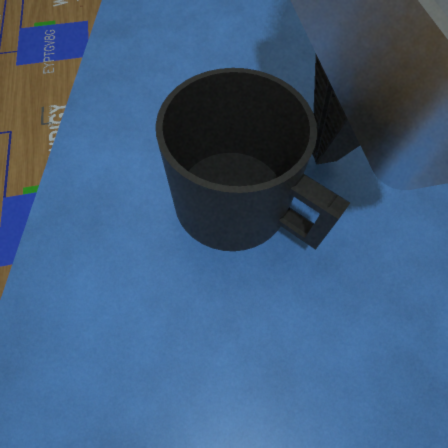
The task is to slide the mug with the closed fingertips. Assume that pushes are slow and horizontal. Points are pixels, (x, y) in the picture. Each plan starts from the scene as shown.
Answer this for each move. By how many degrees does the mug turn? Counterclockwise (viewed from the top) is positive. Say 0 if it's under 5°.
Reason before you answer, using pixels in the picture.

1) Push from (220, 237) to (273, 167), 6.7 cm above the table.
Center of mass: (240, 178)
Looking along the push, its line passes 2.2 cm right of the center of mass.
Pushing on the right turns it counterclockwise.
Answer: 25

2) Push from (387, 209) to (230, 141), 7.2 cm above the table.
Center of mass: (240, 178)
Looking along the push, its line passes 0.8 cm left of the center of mass.
Pushing on the left turns it clockwise.
Answer: -24
